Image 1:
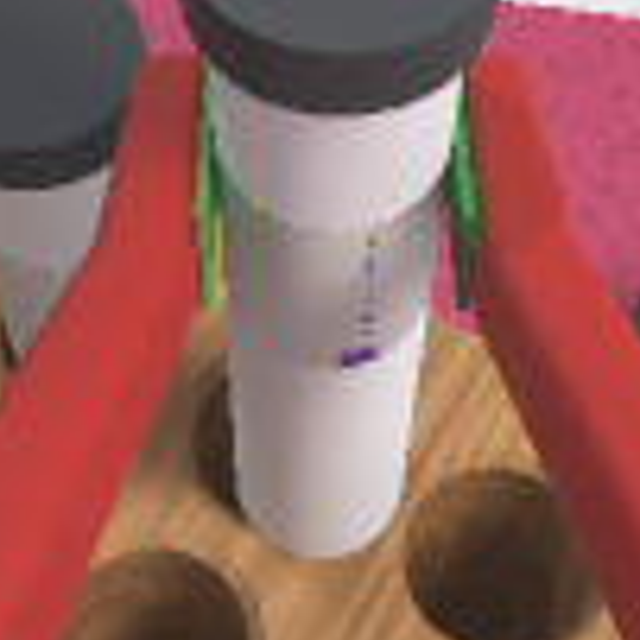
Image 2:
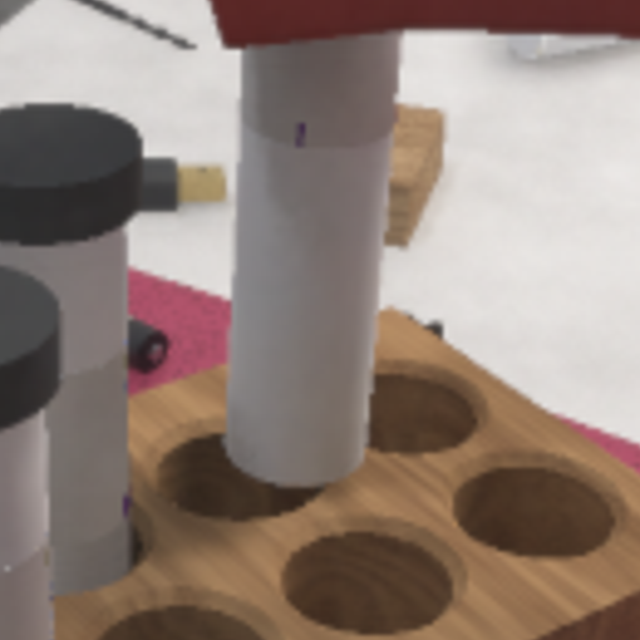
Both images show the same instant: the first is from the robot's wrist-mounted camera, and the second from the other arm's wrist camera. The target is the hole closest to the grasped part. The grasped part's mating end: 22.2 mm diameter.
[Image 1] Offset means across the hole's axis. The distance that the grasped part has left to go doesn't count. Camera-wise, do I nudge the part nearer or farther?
farther
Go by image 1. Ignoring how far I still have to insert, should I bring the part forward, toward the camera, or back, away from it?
I should bring it back.
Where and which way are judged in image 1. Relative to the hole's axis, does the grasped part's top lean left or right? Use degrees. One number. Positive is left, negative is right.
0
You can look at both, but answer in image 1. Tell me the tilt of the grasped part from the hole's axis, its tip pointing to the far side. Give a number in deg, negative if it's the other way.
1
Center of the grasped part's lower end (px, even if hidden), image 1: [319, 479]
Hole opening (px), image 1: [284, 431]
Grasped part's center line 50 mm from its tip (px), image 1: [325, 309]
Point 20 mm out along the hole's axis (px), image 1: [282, 367]
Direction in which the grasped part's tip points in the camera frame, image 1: [0.00, 0.59, 0.81]
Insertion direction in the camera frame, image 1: [0.01, 0.60, 0.80]
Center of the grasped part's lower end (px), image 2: [294, 451]
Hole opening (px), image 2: [236, 466]
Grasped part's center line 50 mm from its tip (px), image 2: [314, 167]
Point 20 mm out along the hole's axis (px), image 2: [239, 358]
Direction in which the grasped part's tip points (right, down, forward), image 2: [-0.02, 0.73, 0.68]
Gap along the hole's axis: 2 mm
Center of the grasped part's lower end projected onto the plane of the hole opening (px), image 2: [294, 463]
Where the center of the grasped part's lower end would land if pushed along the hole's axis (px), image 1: [318, 485]
